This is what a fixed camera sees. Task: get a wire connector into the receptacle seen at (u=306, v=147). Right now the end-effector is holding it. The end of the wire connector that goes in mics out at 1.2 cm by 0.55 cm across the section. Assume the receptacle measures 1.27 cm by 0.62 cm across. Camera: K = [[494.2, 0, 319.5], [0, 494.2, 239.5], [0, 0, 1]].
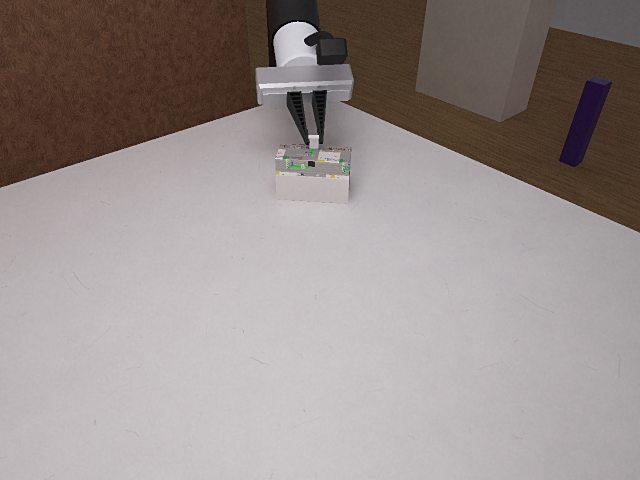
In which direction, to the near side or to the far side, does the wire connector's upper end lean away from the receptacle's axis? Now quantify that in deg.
Hard to tell from this view: somewhere between 36° to the near side and 7° to the near side. I'd look again from closer, or from another side.
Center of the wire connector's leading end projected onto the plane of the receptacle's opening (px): (314, 149)
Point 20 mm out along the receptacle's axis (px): (305, 133)
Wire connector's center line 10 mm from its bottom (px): (313, 141)
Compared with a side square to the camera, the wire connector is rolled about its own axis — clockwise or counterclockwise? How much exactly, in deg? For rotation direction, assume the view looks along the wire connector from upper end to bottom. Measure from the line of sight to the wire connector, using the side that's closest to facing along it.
Unclear from this view: somewhere between 41° clockwise and 11° counterclockwise. I'd look again from closer, or from another side.
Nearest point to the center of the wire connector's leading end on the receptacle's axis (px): (305, 145)
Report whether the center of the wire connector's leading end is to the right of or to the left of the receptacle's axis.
Right
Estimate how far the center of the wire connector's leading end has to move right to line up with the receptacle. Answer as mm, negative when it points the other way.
-10.8
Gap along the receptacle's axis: 2.7 mm
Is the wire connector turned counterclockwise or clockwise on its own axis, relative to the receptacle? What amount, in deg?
Can't tell exactly from this view: somewhere between 16° clockwise and 36° counterclockwise. I'd look again from closer, or from another side.
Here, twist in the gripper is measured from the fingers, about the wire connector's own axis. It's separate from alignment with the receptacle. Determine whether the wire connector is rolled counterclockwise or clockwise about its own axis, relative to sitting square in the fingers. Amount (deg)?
Hard to tell from this view: probably between 23° clockwise and 28° counterclockwise. I'd look again from closer, or from another side.
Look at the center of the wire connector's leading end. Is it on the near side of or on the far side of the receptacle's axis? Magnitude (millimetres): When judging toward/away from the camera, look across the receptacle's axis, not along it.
Hard to tell from this view: somewhere between 10.0 mm to the near side and 3.0 mm to the far side. I'd look again from closer, or from another side.
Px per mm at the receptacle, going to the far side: 0.4
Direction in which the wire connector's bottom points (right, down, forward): [0.01, 0.64, 0.77]
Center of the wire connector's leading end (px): (314, 147)
